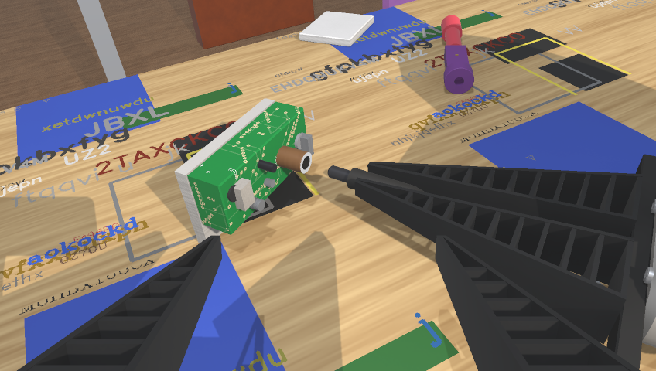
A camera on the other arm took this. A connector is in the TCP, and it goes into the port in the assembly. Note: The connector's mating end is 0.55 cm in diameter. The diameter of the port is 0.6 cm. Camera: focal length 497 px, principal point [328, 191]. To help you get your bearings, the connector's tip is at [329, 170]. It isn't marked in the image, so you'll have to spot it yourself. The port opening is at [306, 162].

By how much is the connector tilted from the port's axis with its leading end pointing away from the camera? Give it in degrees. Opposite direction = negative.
2
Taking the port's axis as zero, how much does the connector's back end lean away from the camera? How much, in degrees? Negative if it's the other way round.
-2
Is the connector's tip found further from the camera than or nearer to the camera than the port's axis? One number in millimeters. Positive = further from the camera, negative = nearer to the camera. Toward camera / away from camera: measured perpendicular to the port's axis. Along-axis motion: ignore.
10.6
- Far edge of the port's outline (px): [309, 163]
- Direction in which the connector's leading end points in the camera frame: [-0.85, -0.29, 0.44]
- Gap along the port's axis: 6.7 mm
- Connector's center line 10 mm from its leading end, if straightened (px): [350, 176]
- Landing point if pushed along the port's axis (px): [316, 167]
